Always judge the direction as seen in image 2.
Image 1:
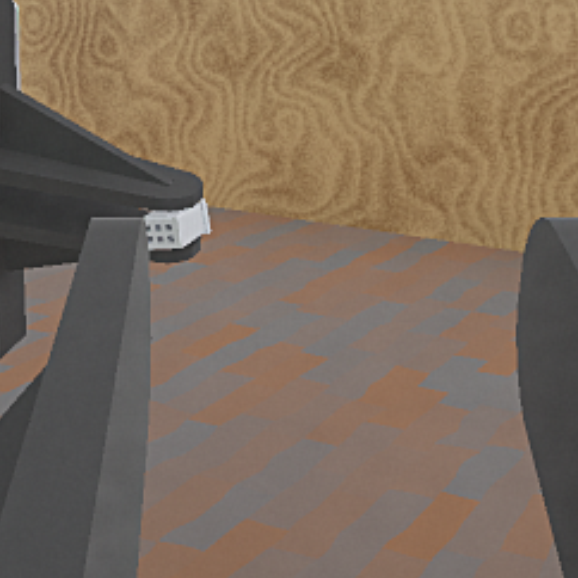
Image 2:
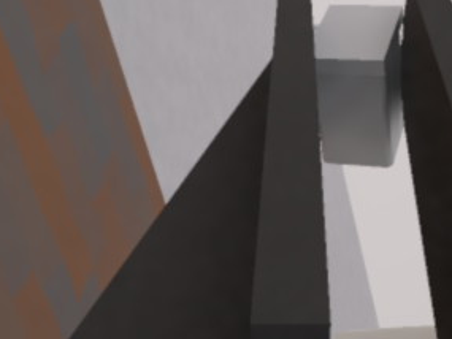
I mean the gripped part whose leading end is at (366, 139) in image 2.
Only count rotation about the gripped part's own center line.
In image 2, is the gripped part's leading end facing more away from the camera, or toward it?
Away

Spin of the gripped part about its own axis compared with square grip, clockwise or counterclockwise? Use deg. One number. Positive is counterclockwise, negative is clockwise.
-16

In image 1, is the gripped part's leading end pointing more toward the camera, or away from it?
Toward
